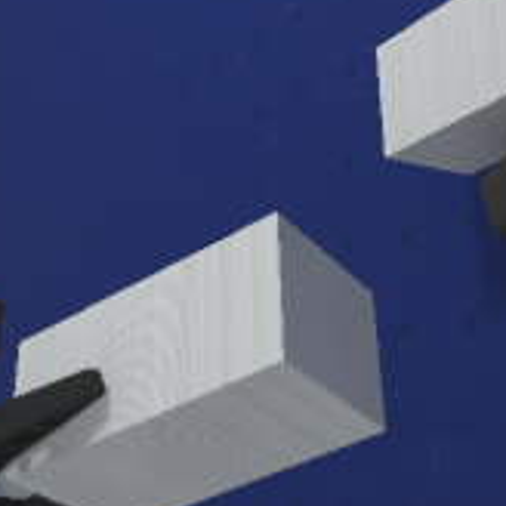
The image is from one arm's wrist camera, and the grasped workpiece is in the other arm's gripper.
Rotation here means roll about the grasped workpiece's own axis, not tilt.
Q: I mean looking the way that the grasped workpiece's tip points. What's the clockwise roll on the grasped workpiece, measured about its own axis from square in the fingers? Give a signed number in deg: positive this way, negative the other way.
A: -17

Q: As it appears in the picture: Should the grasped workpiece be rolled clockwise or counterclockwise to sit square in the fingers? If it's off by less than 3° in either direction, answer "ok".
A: counterclockwise

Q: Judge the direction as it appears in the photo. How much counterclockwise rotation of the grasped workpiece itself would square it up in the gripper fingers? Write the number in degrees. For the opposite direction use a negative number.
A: 17
